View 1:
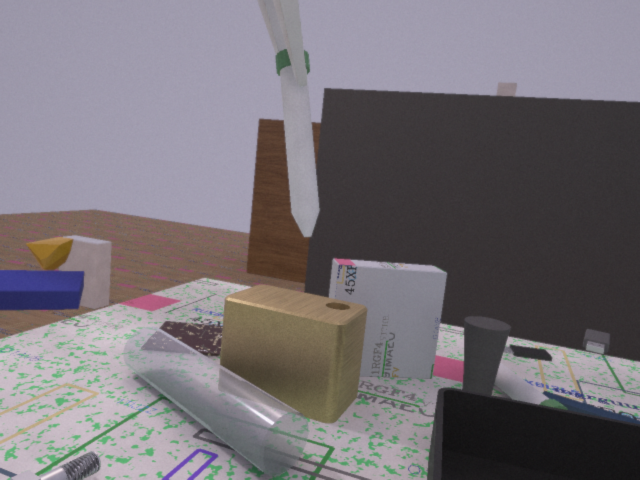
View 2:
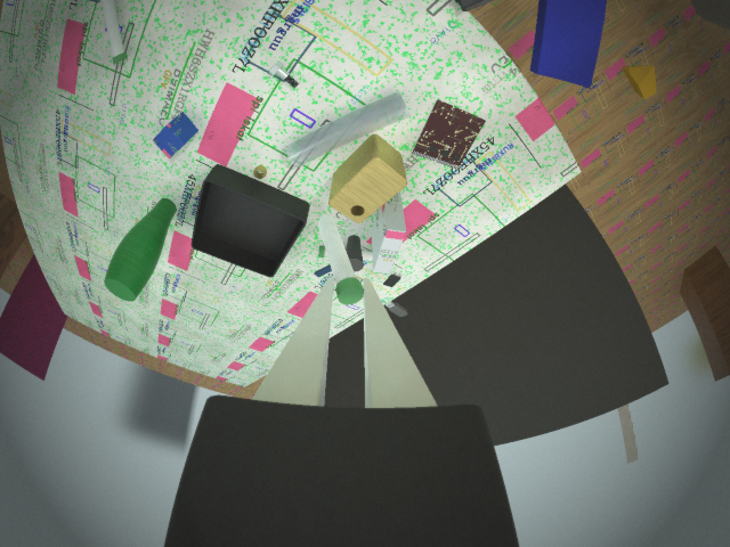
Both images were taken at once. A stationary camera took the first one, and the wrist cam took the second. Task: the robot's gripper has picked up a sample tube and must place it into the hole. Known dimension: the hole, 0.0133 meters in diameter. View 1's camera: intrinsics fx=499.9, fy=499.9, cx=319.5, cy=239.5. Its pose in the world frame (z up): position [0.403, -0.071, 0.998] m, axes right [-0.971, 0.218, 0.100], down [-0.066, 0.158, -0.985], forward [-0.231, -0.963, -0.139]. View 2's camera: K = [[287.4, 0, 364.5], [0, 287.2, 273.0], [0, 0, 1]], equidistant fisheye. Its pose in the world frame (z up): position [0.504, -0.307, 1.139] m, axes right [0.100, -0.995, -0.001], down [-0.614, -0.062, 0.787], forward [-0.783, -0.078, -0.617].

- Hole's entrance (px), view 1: (338, 306)
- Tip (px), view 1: (307, 236)
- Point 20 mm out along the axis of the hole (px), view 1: (342, 268)
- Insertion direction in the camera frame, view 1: [-0.10, 0.99, 0.14]
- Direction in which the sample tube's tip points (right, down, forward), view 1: [0.09, 0.99, -0.11]
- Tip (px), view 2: (323, 215)
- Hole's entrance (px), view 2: (357, 210)
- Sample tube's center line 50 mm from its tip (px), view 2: (337, 256)
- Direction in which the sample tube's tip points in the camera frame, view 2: [-0.29, -0.69, 0.66]
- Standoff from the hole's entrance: 4.0 cm
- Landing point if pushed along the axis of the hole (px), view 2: (328, 186)
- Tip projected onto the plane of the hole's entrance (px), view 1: (299, 321)
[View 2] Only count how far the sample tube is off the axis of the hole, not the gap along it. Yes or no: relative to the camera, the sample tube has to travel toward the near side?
No
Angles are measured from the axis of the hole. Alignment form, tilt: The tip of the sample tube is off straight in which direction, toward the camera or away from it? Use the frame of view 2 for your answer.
The tip is off straight by 8° away from the camera.
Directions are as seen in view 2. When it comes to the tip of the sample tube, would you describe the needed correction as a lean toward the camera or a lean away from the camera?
Toward
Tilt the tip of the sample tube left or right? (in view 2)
Right
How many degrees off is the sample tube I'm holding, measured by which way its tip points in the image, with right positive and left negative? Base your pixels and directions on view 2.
-16°
